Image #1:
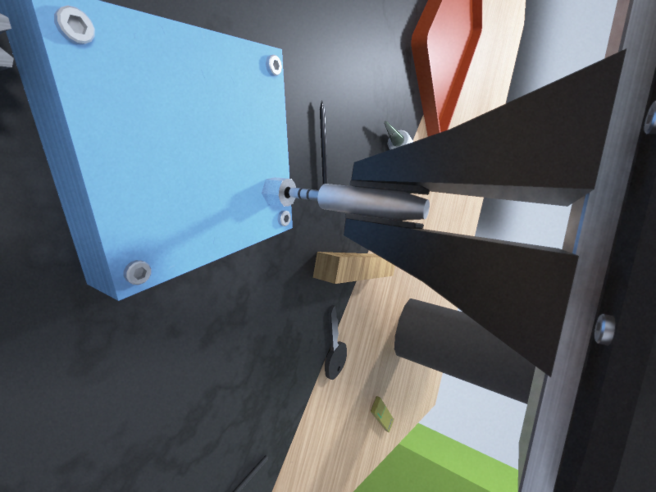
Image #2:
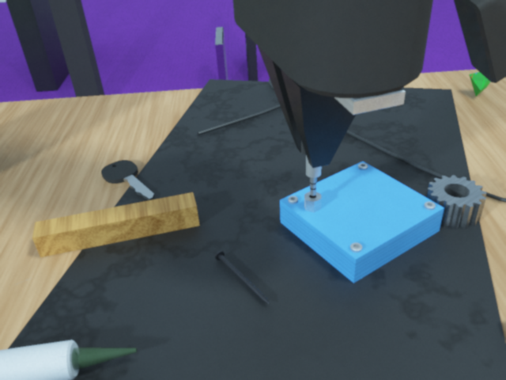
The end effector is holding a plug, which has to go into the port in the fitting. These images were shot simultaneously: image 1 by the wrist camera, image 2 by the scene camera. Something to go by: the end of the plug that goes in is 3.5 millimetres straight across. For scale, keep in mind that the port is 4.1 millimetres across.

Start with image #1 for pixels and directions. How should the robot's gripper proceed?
It's lined up and straight, so slide it straight in.
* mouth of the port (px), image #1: (287, 192)
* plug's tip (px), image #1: (291, 192)
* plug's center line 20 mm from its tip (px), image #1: (340, 198)
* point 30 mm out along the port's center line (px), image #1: (365, 201)
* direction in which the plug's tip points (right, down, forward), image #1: [-0.84, -0.19, 0.51]
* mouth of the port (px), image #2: (312, 196)
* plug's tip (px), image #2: (313, 194)
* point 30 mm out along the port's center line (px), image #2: (313, 150)
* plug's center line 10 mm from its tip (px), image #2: (313, 179)
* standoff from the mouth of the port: 1.5 mm
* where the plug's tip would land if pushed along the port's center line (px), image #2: (312, 196)
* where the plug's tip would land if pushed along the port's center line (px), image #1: (287, 191)
